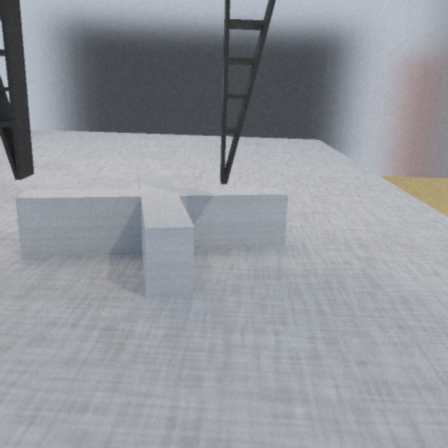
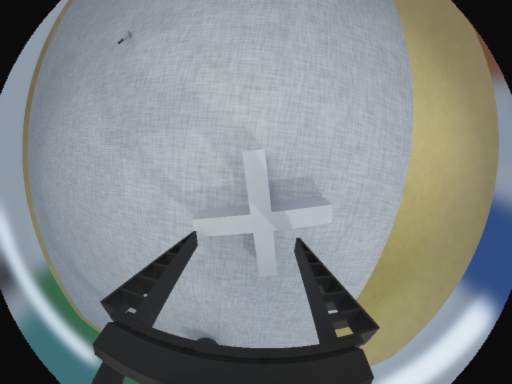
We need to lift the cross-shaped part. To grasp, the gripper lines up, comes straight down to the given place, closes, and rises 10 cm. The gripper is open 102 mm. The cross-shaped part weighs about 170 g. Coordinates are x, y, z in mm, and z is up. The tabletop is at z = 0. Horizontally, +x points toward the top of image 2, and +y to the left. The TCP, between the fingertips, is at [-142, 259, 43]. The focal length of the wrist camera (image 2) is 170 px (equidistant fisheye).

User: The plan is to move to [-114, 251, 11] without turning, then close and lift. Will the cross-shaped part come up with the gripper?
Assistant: No.

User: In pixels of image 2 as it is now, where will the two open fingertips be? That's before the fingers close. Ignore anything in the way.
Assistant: [210, 204] and [298, 208]

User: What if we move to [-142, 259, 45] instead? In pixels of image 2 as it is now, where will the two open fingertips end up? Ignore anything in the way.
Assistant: [196, 239] and [295, 245]

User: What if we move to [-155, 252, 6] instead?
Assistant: [213, 233] and [294, 237]
